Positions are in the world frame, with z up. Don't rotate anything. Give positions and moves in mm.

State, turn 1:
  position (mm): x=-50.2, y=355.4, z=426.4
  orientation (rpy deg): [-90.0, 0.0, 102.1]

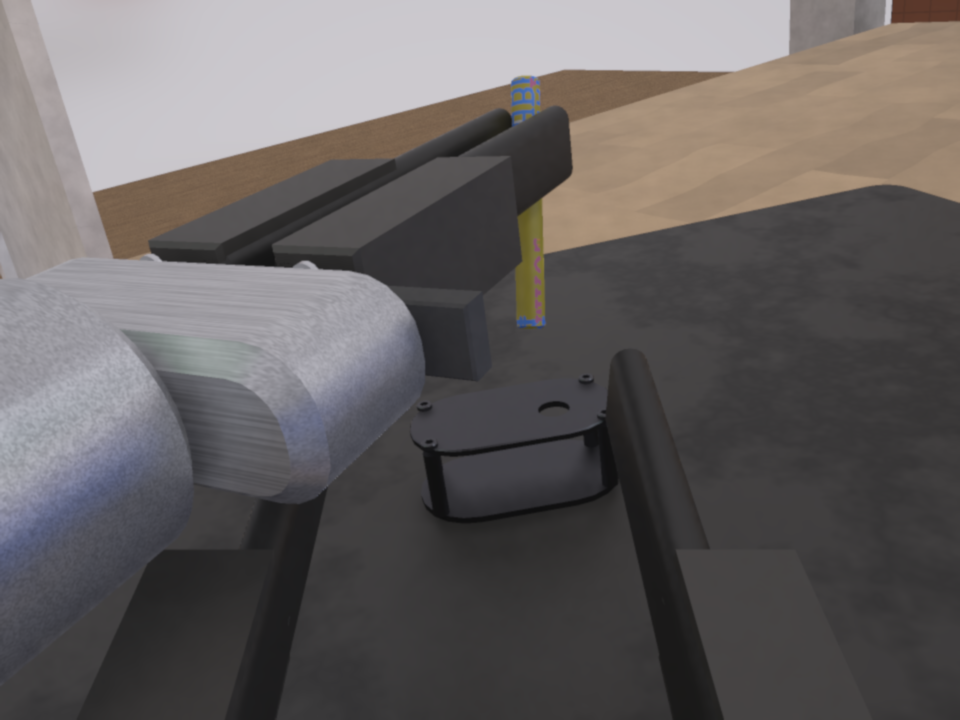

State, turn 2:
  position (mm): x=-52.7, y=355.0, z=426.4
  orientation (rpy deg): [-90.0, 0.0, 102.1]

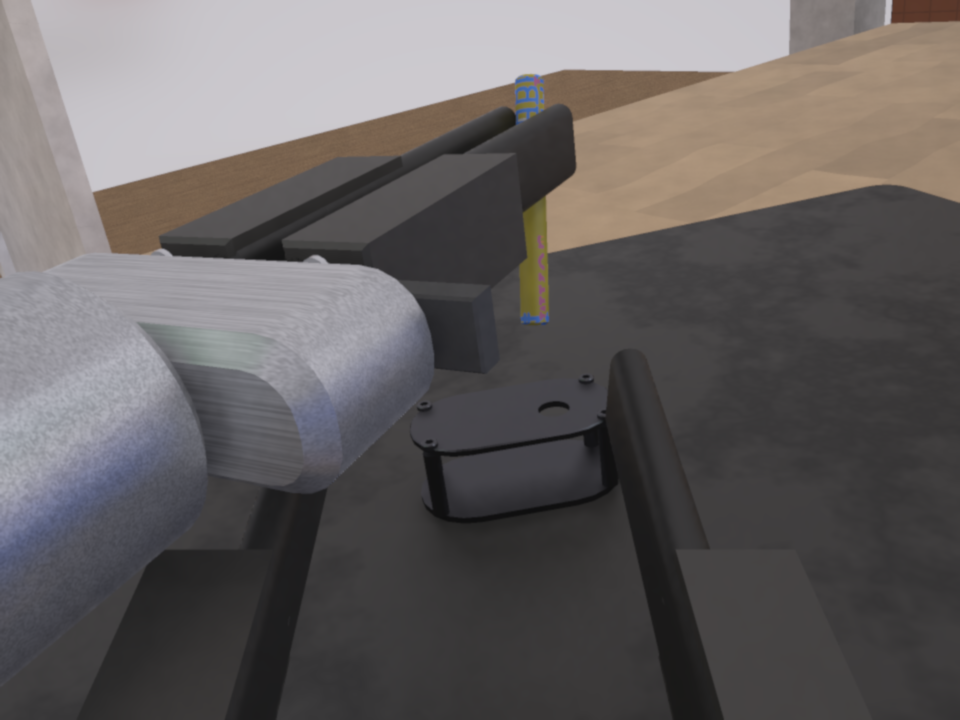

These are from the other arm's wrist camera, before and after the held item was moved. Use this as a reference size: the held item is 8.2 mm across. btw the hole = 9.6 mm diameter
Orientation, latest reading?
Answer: [-90.0, 0.0, 102.1]

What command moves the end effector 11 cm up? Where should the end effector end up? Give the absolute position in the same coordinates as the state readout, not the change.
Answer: x=-52.7, y=355.0, z=536.4
